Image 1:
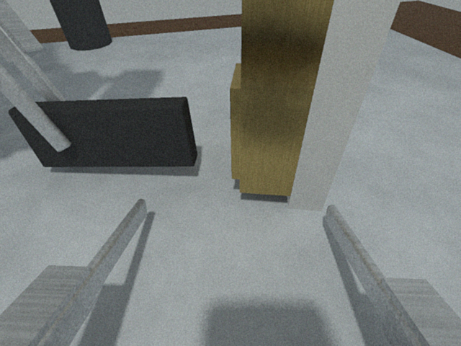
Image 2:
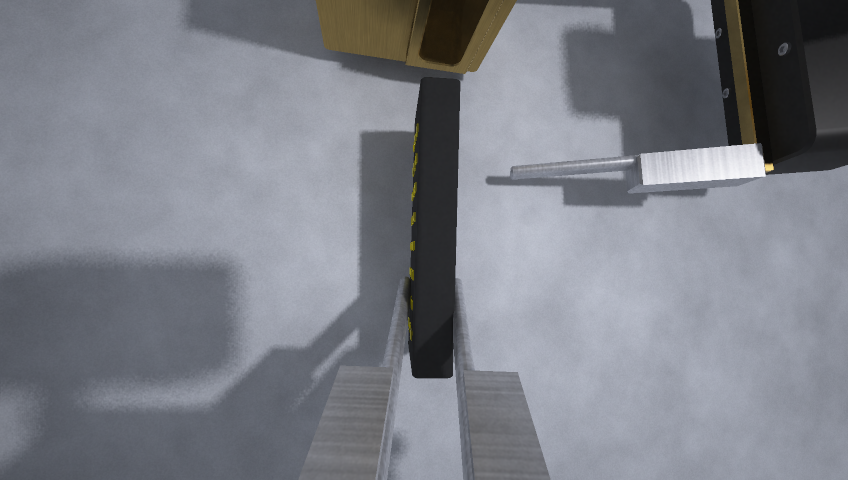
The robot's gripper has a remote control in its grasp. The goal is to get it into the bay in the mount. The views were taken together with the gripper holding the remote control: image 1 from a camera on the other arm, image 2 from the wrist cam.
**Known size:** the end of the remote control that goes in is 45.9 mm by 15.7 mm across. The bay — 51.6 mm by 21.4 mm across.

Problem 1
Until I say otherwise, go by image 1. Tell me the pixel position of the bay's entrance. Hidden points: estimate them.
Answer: (233, 124)
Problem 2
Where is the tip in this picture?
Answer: (190, 133)
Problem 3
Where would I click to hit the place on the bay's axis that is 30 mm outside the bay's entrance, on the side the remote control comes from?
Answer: (185, 122)
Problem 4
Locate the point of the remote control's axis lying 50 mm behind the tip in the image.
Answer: (119, 134)
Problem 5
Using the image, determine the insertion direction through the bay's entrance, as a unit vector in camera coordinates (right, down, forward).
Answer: [0.99, 0.06, -0.09]
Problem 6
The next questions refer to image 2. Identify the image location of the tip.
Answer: (434, 103)
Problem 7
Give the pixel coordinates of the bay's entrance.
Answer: (451, 27)
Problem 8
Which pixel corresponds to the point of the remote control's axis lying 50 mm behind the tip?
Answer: (431, 213)
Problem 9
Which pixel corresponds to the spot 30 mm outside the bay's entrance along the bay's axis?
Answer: (448, 94)
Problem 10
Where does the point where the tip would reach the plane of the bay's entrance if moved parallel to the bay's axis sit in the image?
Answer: (437, 43)
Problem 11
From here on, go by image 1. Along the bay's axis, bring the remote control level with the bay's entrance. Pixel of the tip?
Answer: (234, 135)
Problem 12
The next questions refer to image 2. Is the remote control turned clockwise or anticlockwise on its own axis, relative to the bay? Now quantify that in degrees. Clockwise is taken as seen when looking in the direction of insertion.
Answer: Anticlockwise, 5 degrees
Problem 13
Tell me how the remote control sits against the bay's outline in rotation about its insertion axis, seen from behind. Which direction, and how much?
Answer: Counterclockwise, 5 degrees
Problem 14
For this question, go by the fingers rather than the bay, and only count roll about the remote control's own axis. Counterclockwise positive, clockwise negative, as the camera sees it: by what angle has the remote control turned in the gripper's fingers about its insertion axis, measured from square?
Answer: -6°
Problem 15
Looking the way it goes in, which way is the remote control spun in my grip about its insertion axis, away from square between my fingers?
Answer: Clockwise
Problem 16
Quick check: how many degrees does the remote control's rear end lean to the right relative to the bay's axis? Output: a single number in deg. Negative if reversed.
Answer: 1
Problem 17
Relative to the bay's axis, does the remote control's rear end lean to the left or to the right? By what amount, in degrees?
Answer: Right, 1 degree
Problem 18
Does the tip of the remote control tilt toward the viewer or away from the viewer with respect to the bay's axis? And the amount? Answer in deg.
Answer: Toward, 4 degrees
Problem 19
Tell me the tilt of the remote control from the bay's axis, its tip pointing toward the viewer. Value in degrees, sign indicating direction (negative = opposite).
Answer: 4
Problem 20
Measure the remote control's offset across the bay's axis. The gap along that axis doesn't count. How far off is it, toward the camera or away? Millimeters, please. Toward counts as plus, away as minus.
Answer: -9.9 mm
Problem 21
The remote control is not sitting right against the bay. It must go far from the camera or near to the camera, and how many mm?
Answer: Near to the camera, by 9.9 mm.
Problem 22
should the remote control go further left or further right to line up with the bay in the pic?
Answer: further right
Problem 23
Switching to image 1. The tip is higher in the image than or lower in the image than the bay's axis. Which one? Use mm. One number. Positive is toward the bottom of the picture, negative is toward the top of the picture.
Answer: 6.8
